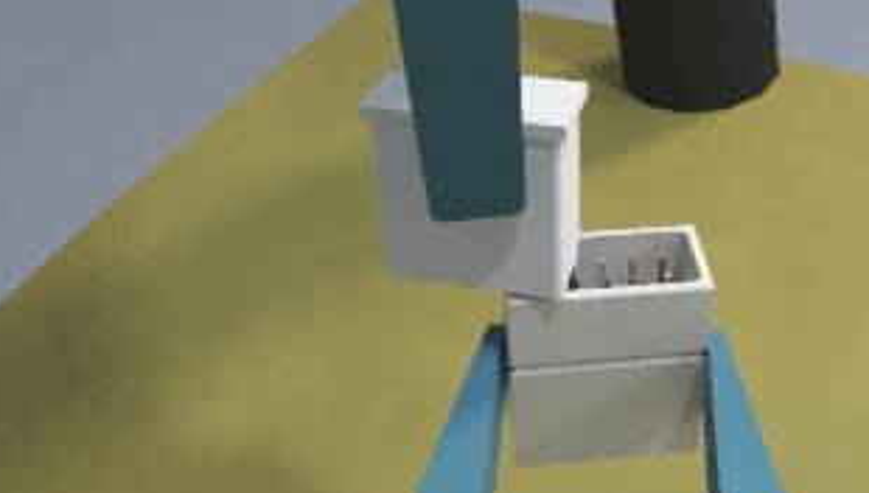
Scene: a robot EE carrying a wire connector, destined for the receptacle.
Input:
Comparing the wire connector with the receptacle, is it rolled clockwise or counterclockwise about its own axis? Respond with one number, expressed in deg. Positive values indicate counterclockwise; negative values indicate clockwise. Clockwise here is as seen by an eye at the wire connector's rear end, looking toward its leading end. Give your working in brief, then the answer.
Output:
Across its leading end, its midline runs from (397, 253) to (570, 276)
Matched to the receptacle, that would run from (392, 271) to (572, 257)
So it's rolled about 20° clockwise
Answer: -20
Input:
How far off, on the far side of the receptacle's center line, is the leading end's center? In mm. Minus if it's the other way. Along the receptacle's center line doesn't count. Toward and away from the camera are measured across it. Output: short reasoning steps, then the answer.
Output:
Leading end at (482, 264), receptacle at (604, 261)
Gap along the axis ≈ 0.5 mm
Pushed straight in, it lands at (482, 267)
Its miss has a component of 4.7 px toward the camera
Scale that way ≈ 4.61 px/mm
Offset = 4.7 / 4.61 = 1.0 mm
Answer: -1.0
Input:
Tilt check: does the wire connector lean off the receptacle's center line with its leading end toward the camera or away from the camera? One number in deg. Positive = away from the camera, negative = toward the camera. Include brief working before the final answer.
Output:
If it were straight, the wire connector would be seen about 52° from end-on
It's seen about 54° from end-on
Its rear end leans 54 - 52 = 2° away from the camera, so its leading end points toward the camera
Answer: -2
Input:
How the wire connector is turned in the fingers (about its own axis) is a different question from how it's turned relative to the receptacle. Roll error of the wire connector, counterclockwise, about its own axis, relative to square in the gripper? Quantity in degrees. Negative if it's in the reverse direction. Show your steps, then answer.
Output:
Across its leading end, its midline runs from (397, 253) to (570, 276)
Square in the fingers, that would run from (392, 271) to (572, 257)
So it's rolled about 20° clockwise
Answer: -20
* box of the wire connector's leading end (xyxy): [384, 231, 579, 301]
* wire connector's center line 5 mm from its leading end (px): (480, 233)
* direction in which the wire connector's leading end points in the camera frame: [-0.02, 0.76, 0.65]
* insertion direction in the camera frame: [-0.02, 0.74, 0.67]
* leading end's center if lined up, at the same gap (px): (604, 258)
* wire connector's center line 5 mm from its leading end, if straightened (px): (481, 234)
